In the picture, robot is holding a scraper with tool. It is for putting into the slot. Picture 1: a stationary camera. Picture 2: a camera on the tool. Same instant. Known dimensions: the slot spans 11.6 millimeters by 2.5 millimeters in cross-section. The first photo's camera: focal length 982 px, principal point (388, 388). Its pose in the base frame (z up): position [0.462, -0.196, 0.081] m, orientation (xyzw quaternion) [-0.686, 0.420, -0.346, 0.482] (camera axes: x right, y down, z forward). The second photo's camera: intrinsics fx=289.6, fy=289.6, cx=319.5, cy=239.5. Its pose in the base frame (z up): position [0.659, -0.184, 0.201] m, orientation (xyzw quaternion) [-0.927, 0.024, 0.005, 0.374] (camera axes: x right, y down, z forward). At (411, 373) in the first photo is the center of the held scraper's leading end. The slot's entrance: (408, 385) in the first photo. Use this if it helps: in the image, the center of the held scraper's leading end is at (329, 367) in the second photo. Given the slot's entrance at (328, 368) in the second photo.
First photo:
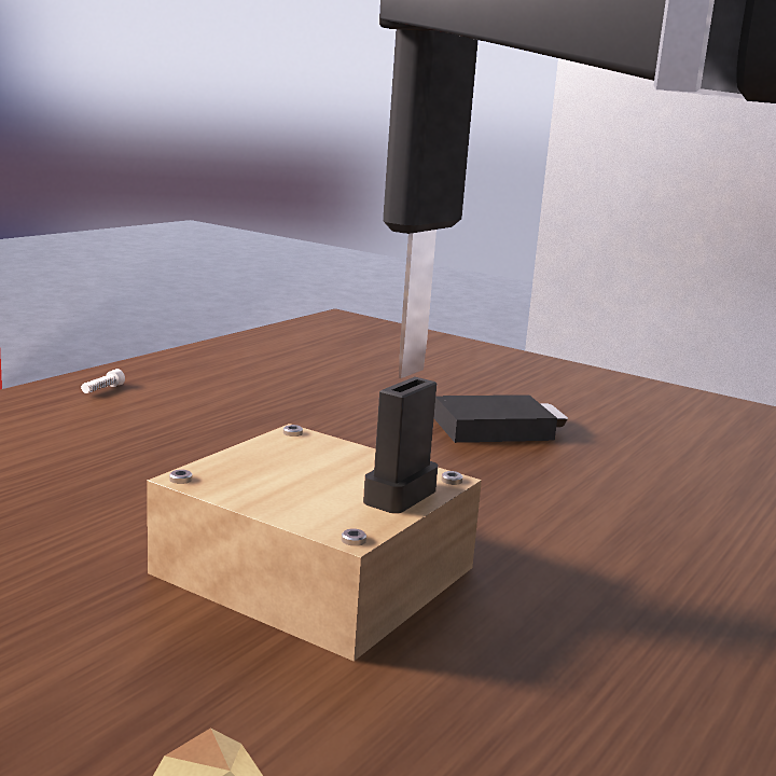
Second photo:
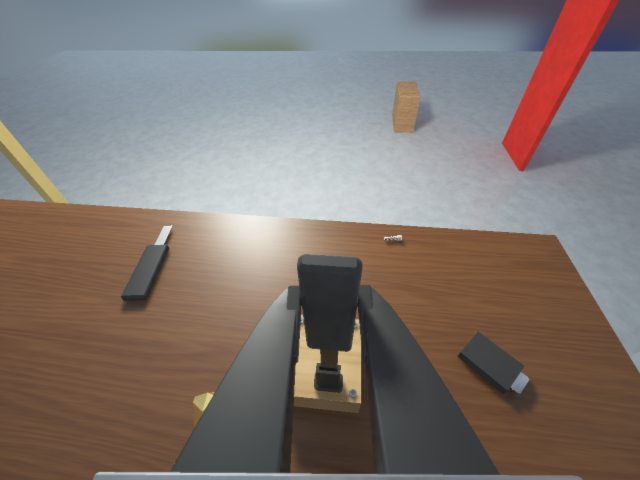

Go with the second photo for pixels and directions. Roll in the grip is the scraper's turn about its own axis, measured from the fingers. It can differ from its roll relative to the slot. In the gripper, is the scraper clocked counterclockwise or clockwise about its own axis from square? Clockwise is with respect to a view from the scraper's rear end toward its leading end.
Clockwise

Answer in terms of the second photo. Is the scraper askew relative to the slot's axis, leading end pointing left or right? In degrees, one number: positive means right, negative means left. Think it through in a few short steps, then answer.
Leading end at (329, 367)
50 mm back along its center line: (329, 328)
If it were straight, that would be at (328, 329)
The difference has a component of 0.6 px right
At about 2.03 px/mm, that's 0.6 / 2.03 = 0.3 mm
Its rear end leans asin(0.3 / 50) = 0° that way
Answer: 0

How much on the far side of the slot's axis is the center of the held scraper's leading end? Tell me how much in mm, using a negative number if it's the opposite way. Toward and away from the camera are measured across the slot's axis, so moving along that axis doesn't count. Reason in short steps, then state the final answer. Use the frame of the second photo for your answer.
The second photo: leading end at (329, 367), slot at (328, 368)
The first photo: leading end at (411, 373), slot at (408, 385)
Let g be the gap along the axis, d the offset away from the second photo's camera, and s the offset to the right in the second photo
s ≈ 0.6 mm
In the second photo it looks 0.9 mm out along the axis: 0.34 g + 0.94 d = 0.9
In the first photo it looks 2.8 mm out along the axis: 0.96 g + 0.12 d + 0.27 s = 2.8
Solving: g = 2.8 mm, d = 0.0 mm
Answer: 0.0
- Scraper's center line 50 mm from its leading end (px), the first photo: (429, 149)
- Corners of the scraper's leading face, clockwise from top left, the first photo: (398, 378), (421, 369), (423, 369), (400, 378)
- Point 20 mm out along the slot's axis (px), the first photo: (415, 300)
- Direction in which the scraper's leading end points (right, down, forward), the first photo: [-0.07, 0.95, 0.29]
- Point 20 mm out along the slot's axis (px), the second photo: (328, 355)
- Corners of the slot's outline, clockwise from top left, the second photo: (319, 365), (337, 367), (337, 371), (318, 370)
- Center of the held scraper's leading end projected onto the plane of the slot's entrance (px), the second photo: (329, 368)
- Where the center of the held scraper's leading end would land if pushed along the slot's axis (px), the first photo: (410, 385)
